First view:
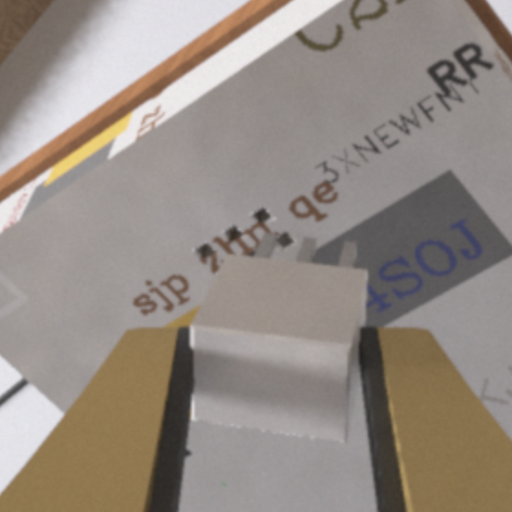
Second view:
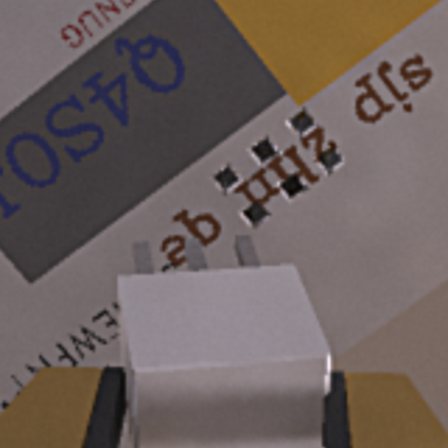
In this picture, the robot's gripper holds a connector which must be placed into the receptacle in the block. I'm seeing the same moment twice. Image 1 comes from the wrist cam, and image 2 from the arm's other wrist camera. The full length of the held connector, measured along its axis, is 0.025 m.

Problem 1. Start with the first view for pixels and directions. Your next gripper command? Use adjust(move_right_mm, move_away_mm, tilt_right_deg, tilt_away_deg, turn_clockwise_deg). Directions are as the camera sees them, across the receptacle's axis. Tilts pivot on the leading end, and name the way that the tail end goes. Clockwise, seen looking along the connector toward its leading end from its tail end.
adjust(-8.7, 7.5, 9, 8, -38)
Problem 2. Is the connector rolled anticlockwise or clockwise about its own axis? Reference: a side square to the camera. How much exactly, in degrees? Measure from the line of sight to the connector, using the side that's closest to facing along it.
anticlockwise, 15°
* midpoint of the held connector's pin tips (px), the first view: [309, 261]
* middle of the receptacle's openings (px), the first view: [244, 247]
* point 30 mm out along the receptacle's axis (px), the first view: [223, 415]
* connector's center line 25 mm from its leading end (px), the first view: [269, 383]
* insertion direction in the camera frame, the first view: [0.05, -0.40, 0.92]
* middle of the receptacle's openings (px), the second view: [278, 169]
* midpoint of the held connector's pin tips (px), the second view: [191, 267]
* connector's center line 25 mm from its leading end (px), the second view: [231, 415]
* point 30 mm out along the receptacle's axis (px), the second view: [295, 269]
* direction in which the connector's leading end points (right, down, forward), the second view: [-0.15, -0.38, 0.91]
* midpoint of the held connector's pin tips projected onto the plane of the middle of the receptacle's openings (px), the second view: [193, 229]
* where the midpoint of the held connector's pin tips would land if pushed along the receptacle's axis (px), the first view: [311, 207]
